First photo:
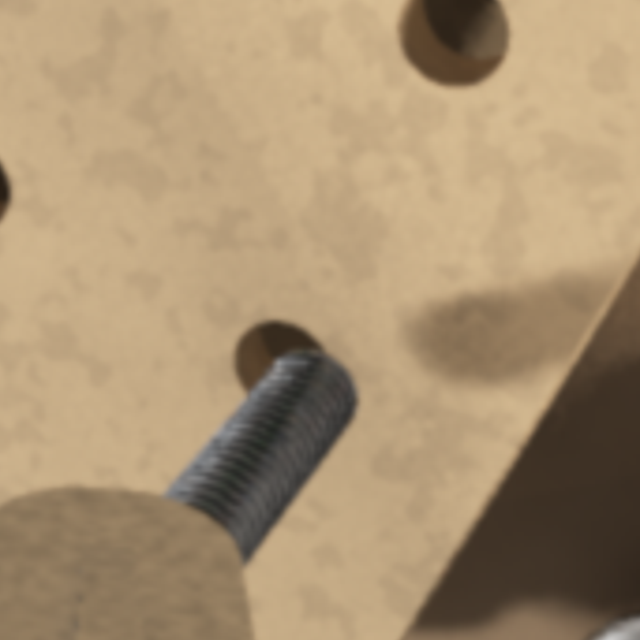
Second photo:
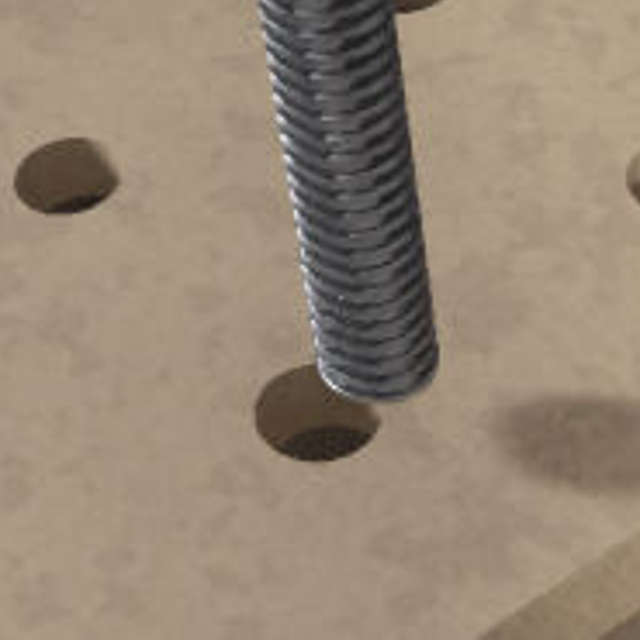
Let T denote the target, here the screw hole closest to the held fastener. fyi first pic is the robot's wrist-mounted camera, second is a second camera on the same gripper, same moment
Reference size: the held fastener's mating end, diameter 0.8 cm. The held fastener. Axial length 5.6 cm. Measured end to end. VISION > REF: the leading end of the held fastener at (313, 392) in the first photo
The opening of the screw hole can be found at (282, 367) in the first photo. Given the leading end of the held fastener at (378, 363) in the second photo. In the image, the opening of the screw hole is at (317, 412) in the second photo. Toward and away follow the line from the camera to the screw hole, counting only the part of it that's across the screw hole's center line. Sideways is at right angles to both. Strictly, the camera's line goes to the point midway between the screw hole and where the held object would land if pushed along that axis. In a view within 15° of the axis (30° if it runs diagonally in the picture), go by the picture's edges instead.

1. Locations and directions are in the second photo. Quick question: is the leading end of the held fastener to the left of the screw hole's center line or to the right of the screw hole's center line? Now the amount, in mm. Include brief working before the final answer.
Leading end at (378, 363), screw hole at (317, 412)
Gap along the axis ≈ 5.8 mm
Pushed straight in, it lands at (391, 422)
Its miss has a component of 69.9 px to the right
Scale that way ≈ 15.23 px/mm
Offset = 69.9 / 15.23 = 4.6 mm
Answer: Right, 4.6 mm
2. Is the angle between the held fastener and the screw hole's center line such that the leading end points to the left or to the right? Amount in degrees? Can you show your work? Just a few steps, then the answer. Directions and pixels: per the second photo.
Leading end at (378, 363)
30 mm back along its center line: (326, 9)
If it were straight, that would be at (302, 25)
The difference has a component of 27.8 px to the right
At about 17.16 px/mm, that's 27.8 / 17.16 = 1.6 mm
Its rear end leans asin(1.6 / 30) = 3° that way, so its leading end points to the left
Answer: Left, 3 deg
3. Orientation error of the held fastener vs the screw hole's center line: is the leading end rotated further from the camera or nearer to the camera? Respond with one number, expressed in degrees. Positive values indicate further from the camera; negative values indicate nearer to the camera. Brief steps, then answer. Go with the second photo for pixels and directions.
If it were straight, the held fastener would be seen about 42° from end-on
It's seen about 44° from end-on
Its rear end leans 44 - 42 = 2° further from the camera, so its leading end points nearer to the camera
Answer: -2
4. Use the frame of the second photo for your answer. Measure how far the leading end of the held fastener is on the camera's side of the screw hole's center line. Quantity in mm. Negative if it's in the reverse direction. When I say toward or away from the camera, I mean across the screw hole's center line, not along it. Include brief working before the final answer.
The second photo: leading end at (378, 363), screw hole at (317, 412)
The first photo: leading end at (313, 392), screw hole at (282, 367)
Let g be the gap along the axis, d the offset away from the second photo's camera, and s the offset to the right in the second photo
s ≈ 4.6 mm
In the second photo it looks 2.4 mm out along the axis: 0.66 g + 0.76 d - 0.01 s = 2.4
In the first photo it looks 3.2 mm across the axis (right is positive): -0.94 d + 0.33 s = 3.2
Solving: g = 5.8 mm, d = -1.8 mm
Answer: 1.8
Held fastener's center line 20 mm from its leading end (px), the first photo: (229, 498)
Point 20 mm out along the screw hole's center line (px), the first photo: (193, 481)
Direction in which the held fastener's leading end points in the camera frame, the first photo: [0.37, -0.48, 0.80]
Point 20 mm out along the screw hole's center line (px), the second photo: (266, 204)
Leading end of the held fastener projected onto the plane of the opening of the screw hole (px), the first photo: (337, 361)
